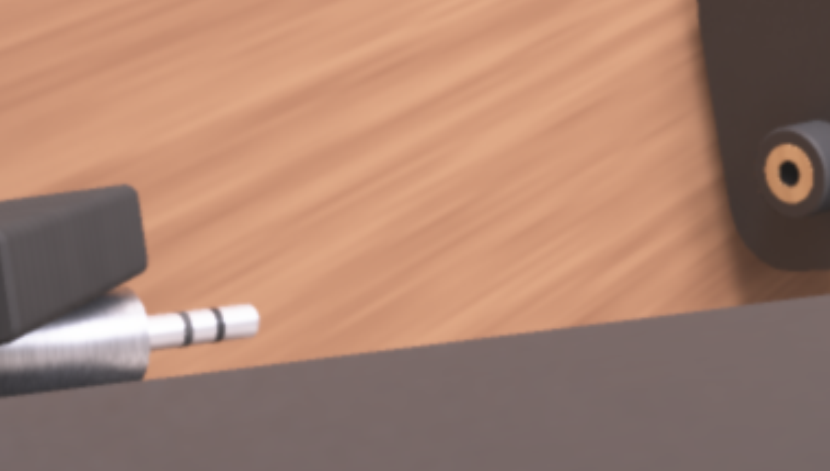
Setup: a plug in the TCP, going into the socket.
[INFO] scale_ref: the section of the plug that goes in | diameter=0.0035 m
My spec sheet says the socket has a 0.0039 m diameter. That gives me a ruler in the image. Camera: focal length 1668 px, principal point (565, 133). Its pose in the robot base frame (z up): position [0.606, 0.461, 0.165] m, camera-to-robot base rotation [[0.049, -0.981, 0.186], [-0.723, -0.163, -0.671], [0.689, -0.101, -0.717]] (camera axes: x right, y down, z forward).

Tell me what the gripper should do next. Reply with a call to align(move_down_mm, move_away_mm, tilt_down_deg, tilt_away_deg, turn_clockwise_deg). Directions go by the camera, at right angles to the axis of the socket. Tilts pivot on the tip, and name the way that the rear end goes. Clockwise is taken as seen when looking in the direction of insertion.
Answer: align(-1.3, -2.1, 6, -3, 0)
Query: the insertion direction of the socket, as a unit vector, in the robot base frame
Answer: [0.30, -0.96, 0.00]
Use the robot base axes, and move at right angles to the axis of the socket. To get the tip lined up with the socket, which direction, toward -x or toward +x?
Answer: +x
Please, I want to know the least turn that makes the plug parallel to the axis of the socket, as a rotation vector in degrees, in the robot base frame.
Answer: [4, 1, 6]
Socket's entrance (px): (789, 173)
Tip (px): (253, 320)
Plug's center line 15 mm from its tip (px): (116, 338)
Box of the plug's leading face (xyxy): [247, 308, 259, 332]
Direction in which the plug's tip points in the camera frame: [0.76, -0.04, 0.65]
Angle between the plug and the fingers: 48°
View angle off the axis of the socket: 39°
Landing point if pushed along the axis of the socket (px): (780, 186)
